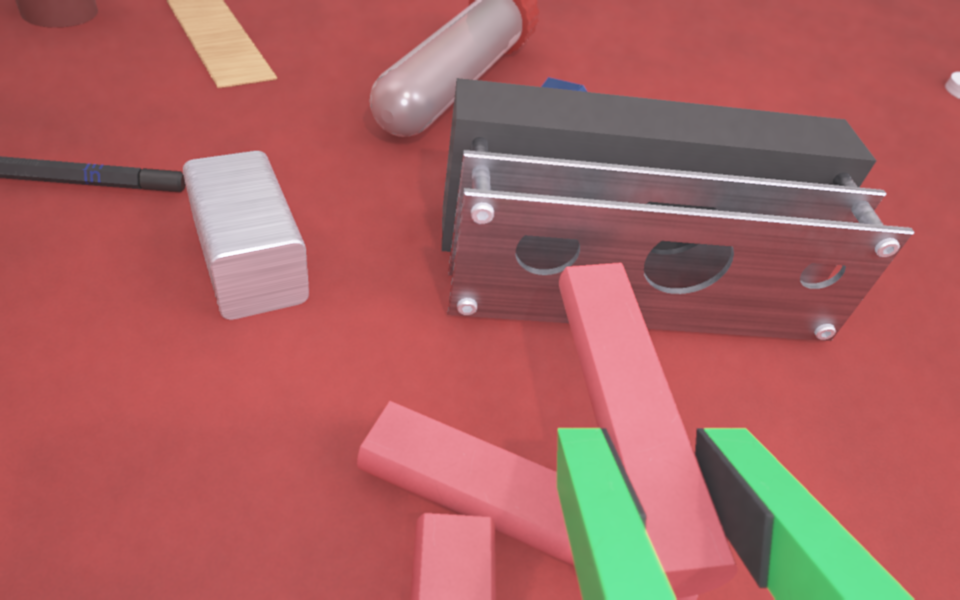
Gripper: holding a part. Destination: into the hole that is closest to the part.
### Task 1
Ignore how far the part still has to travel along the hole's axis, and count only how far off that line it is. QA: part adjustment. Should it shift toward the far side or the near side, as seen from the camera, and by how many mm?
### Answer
Near side, 3 mm
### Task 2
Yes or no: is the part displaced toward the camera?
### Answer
No
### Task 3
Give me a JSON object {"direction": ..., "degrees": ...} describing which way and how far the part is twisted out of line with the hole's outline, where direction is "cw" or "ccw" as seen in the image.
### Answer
{"direction": "ccw", "degrees": 7}
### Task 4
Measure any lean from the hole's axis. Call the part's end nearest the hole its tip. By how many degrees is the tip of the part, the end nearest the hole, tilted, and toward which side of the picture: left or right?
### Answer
5° to the left
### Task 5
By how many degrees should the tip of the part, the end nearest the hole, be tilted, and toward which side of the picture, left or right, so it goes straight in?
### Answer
5° to the right
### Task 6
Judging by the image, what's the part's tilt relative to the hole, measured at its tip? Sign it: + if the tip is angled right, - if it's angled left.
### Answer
-5°
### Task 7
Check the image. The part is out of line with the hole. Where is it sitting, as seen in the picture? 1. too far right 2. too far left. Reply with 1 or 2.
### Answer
1
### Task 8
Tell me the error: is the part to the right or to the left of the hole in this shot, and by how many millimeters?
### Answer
To the right, 11 millimeters
